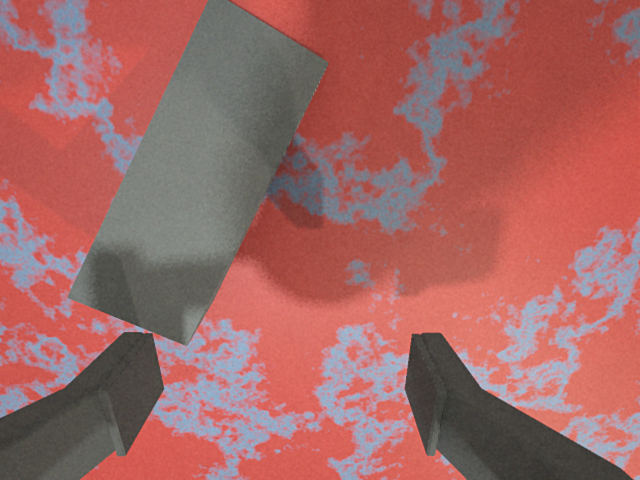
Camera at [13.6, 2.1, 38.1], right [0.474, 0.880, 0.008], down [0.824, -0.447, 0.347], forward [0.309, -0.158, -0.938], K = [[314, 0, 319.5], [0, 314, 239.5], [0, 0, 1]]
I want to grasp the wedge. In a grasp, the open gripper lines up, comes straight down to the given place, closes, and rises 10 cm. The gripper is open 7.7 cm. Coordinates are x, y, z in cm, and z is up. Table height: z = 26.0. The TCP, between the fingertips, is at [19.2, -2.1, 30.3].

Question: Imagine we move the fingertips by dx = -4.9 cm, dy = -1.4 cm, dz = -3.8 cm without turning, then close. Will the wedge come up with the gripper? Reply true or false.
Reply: true

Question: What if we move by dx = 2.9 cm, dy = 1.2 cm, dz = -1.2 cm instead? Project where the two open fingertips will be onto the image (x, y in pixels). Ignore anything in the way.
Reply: [251, 380] and [459, 380]

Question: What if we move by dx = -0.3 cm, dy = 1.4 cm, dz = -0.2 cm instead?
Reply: [194, 331] and [444, 331]

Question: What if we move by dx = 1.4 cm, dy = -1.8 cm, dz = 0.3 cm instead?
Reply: [136, 421] and [374, 421]

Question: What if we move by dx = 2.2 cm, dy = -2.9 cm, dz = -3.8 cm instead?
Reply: [178, 361] and [346, 361]

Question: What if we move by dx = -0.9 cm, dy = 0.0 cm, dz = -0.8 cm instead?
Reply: [152, 324] and [390, 325]

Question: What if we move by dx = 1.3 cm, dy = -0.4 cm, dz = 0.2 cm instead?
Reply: [172, 397] and [412, 397]
